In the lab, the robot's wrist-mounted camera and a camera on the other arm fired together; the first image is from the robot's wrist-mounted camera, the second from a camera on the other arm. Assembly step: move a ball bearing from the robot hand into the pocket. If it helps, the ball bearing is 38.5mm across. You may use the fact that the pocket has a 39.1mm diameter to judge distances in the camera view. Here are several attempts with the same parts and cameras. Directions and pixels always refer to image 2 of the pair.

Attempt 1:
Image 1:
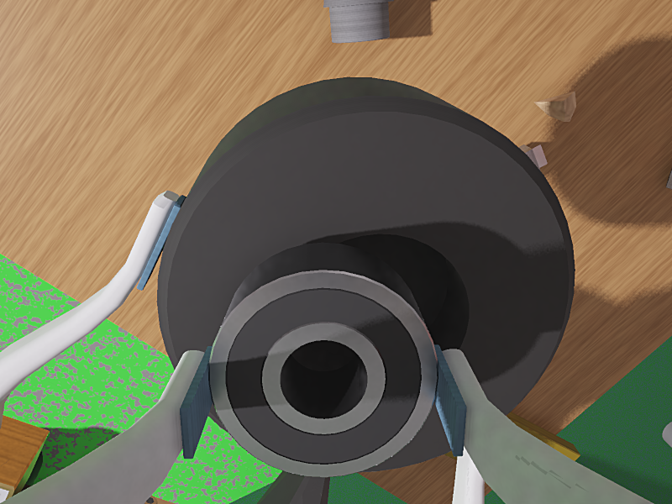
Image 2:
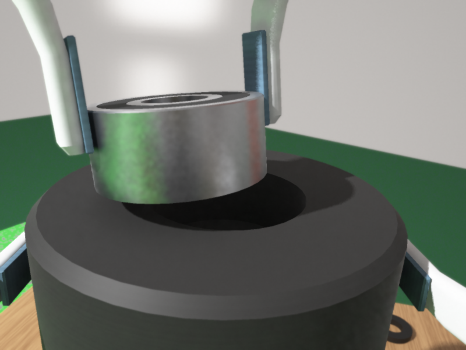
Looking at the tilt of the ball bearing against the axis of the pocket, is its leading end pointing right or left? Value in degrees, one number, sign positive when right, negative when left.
6
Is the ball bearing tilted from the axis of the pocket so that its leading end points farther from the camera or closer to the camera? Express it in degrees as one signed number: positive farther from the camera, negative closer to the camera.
-4
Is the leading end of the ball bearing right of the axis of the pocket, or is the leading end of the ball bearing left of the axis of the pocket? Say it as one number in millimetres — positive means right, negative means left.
-10
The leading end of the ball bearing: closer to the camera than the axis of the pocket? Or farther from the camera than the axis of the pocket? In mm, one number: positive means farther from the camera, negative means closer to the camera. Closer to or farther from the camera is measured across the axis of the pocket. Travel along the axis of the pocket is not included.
-4

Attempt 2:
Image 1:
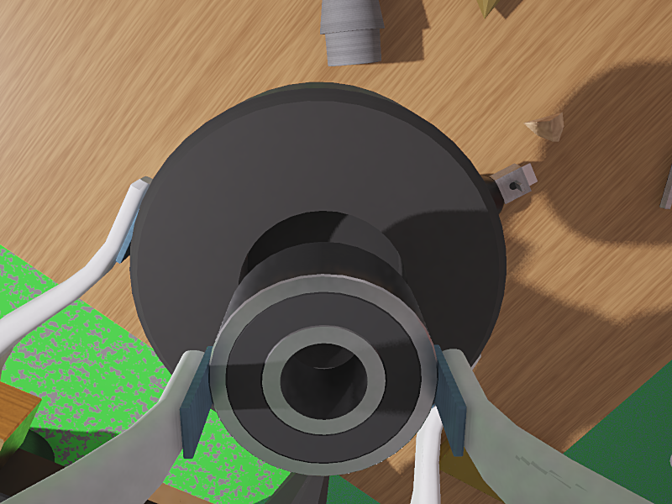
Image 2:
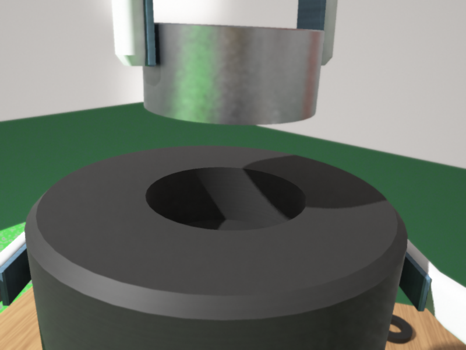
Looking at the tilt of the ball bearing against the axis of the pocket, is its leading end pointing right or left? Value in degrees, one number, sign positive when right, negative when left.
0
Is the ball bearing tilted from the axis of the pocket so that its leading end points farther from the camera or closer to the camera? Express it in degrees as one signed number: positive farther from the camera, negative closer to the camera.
0
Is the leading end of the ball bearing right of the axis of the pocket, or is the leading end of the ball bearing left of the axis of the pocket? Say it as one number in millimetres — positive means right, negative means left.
0
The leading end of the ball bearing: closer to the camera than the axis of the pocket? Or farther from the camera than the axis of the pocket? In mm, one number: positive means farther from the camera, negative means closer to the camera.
0

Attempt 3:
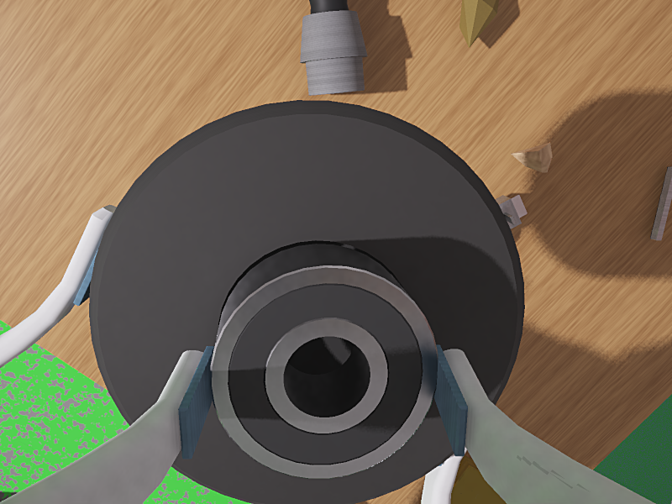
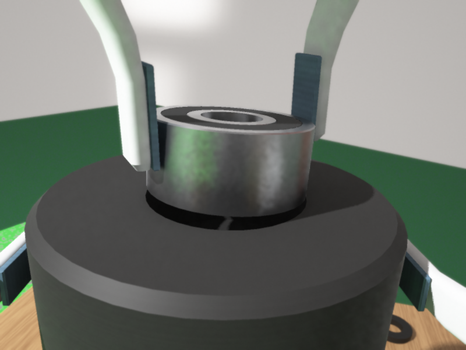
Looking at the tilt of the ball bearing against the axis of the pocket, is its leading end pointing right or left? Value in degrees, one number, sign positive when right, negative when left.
-2
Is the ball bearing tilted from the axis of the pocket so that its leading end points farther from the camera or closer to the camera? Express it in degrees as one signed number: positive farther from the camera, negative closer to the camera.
-3
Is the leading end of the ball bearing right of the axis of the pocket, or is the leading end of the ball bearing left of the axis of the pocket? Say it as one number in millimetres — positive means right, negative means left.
0
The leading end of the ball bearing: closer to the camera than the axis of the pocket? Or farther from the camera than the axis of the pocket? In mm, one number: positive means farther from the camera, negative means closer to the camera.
0

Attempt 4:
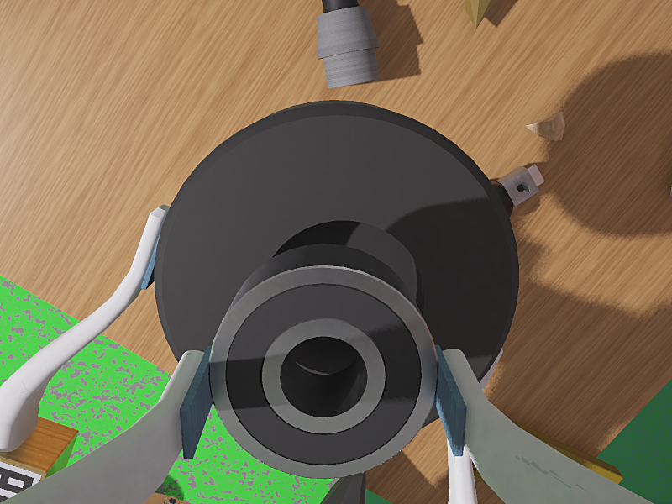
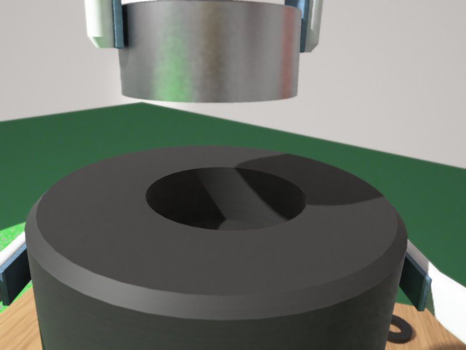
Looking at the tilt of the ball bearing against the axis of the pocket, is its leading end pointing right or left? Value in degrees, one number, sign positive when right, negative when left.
2
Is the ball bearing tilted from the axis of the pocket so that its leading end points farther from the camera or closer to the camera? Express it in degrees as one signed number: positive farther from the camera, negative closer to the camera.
-3
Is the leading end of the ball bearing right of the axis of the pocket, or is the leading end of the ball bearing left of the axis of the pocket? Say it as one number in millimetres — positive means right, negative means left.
-4
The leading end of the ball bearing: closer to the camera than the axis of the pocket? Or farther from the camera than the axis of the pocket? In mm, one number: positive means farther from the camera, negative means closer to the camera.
-1

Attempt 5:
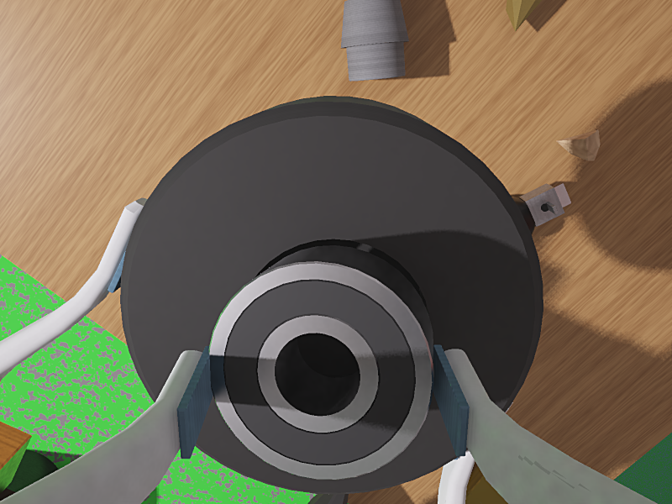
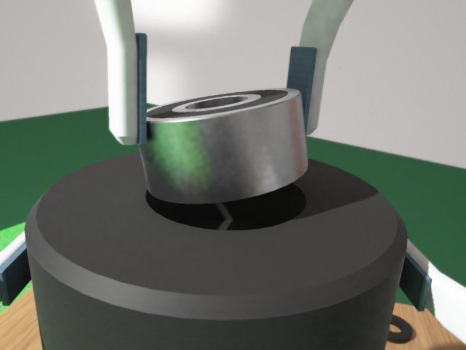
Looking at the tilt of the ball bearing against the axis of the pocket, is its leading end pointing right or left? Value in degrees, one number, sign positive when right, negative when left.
11
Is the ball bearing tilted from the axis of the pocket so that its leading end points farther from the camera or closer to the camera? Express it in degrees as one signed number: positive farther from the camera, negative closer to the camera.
-2
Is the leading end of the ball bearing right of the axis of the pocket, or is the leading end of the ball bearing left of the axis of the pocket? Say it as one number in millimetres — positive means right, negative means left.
0
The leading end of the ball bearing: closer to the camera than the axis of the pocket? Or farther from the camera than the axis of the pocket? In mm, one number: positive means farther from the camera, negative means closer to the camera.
0

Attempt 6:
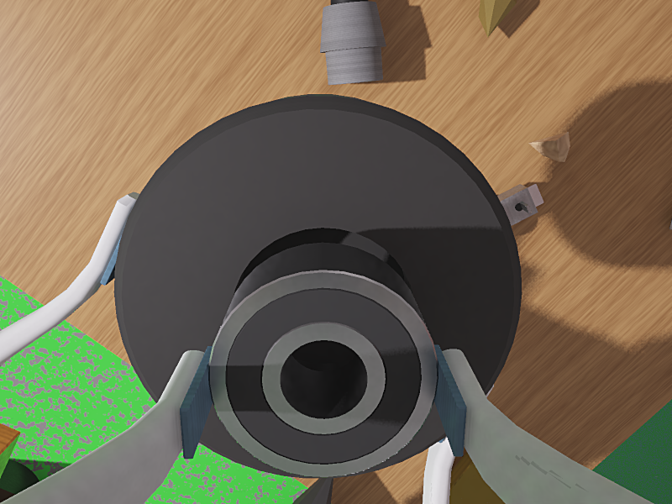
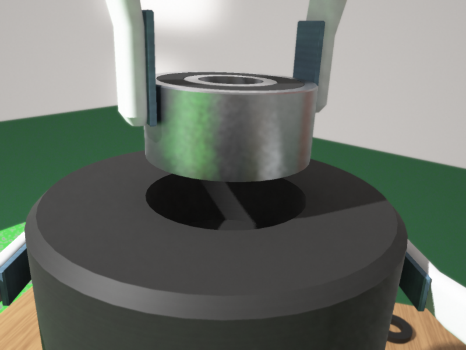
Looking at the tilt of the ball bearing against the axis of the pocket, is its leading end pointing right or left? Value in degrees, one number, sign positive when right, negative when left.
0
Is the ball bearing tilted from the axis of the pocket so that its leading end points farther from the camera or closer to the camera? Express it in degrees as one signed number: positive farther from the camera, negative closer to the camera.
0
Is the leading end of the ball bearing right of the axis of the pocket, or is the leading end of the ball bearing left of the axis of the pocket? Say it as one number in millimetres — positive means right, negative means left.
0
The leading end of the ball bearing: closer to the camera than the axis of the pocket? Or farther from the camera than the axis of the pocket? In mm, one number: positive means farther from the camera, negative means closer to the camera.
0
